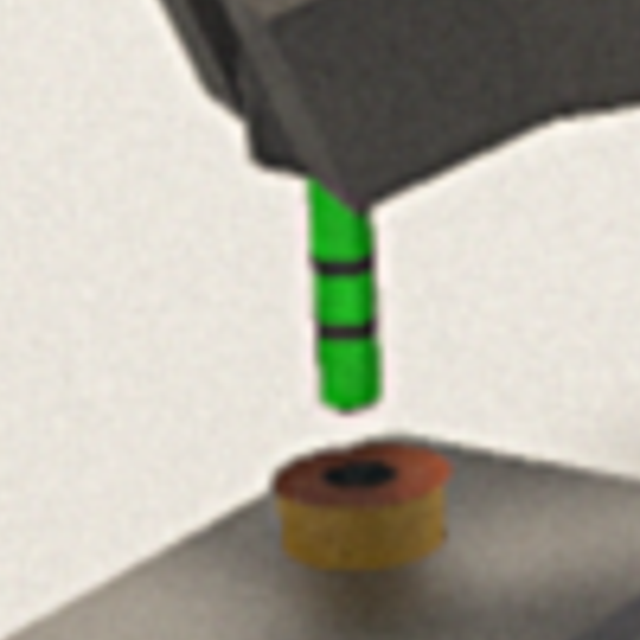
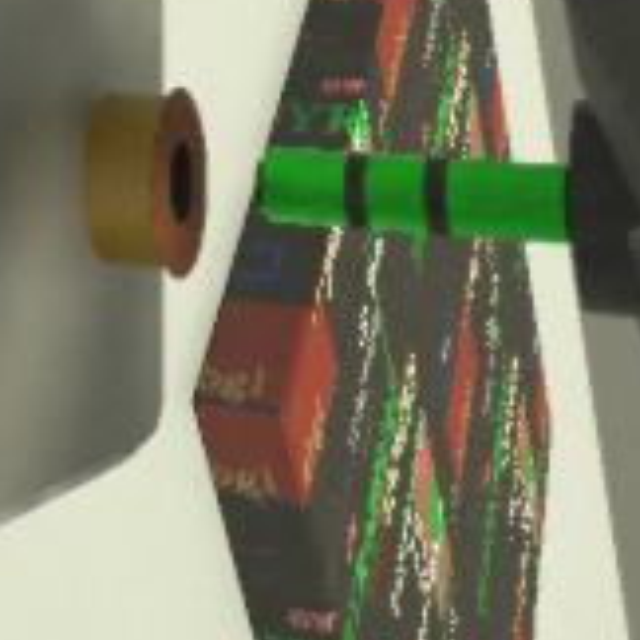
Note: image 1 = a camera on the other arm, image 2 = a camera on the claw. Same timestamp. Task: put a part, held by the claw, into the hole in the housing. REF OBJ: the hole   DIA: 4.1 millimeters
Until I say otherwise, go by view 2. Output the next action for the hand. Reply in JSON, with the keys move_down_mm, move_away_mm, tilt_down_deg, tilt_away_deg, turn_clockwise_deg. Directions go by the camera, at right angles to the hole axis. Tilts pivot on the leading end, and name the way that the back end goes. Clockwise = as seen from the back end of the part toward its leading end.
{"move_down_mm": 0.2, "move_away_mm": -0.1, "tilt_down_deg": 0, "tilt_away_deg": 0, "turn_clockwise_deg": 0}
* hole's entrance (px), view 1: (360, 475)
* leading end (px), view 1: (351, 406)
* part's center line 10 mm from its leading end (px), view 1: (341, 224)
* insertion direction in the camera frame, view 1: [0.00, 0.95, 0.32]
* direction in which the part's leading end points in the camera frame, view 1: [0.00, 0.95, 0.32]
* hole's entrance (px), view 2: (180, 182)
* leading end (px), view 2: (261, 183)
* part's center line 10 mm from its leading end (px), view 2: (483, 198)
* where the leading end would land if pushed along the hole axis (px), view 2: (181, 178)
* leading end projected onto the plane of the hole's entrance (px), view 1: (355, 476)
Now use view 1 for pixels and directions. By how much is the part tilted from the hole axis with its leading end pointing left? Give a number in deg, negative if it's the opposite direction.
0
